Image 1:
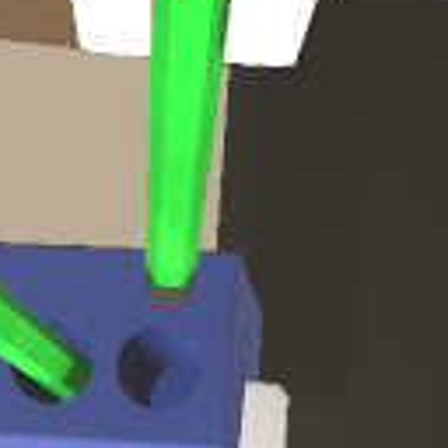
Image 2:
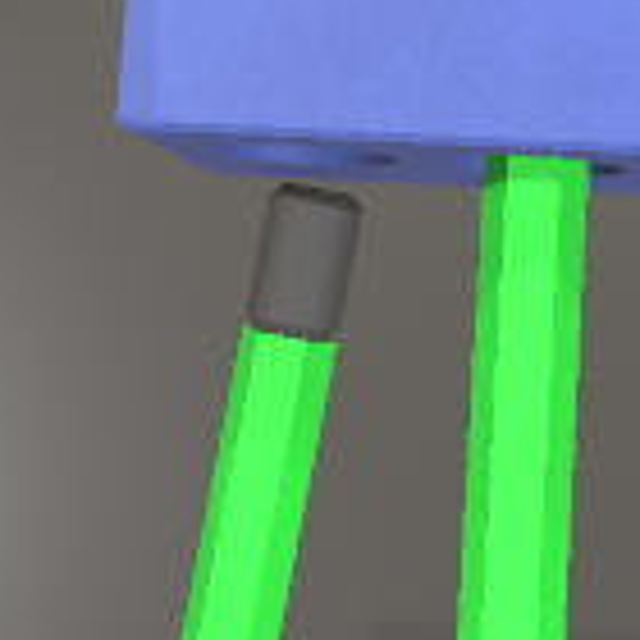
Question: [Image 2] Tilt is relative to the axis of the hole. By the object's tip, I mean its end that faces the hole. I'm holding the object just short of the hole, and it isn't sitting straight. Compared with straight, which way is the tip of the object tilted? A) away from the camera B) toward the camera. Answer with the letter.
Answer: B
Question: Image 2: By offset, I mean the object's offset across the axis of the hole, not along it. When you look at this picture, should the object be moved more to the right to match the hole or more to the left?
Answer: left
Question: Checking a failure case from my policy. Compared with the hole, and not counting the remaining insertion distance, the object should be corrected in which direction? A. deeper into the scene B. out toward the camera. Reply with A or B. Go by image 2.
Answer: B
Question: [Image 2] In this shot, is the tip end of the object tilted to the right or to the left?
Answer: It's tilted to the right.
